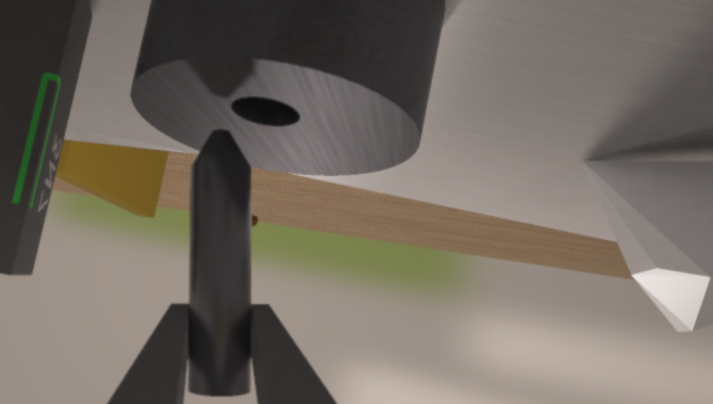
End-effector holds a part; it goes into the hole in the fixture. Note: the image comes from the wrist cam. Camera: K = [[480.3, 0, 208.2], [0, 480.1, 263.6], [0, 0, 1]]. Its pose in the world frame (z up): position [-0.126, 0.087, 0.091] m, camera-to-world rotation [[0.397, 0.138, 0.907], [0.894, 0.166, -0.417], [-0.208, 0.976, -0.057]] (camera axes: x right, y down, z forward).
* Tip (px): (220,132)
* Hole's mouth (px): (265,112)
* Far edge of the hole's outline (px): (261,124)
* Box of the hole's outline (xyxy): [230, 96, 300, 126]
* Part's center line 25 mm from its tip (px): (220,217)
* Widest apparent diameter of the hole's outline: 70 px
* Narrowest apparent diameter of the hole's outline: 27 px
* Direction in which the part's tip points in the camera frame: [0.01, -1.00, 0.06]
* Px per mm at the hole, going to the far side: 1.4
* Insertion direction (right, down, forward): [0.21, -0.98, 0.06]

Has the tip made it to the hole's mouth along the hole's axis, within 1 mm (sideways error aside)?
No
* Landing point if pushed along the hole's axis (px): (225,110)
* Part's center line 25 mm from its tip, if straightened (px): (203,215)

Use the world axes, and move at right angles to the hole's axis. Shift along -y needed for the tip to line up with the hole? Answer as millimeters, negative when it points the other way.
-12.3

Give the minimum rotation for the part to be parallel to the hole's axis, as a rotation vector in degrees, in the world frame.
[11, -5, 0]

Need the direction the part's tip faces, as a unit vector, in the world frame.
[-0.08, -0.18, -0.98]

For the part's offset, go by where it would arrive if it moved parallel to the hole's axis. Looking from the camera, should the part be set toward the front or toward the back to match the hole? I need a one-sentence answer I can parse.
It should be set toward the front.

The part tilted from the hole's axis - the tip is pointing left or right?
Left

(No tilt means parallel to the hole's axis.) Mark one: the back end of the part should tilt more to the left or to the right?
left

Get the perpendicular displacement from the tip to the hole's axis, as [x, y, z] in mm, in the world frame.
[0.1, 12.3, 0.0]

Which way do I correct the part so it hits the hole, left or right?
right

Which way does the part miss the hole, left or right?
left
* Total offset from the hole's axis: 12.3 mm
